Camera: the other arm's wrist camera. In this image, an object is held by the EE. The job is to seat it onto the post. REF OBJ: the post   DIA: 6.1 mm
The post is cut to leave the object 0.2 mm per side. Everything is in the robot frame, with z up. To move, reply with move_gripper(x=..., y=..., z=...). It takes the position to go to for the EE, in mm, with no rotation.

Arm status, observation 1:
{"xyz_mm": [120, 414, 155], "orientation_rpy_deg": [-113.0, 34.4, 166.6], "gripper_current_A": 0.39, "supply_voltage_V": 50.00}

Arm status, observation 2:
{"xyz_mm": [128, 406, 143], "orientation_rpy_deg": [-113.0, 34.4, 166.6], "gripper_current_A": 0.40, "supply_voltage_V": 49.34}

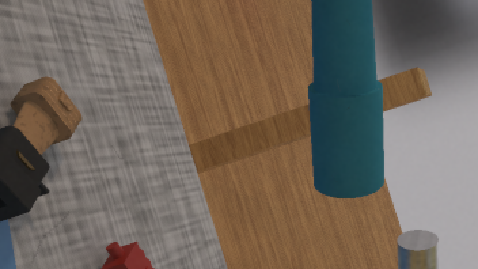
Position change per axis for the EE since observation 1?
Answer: [8, -8, -12]
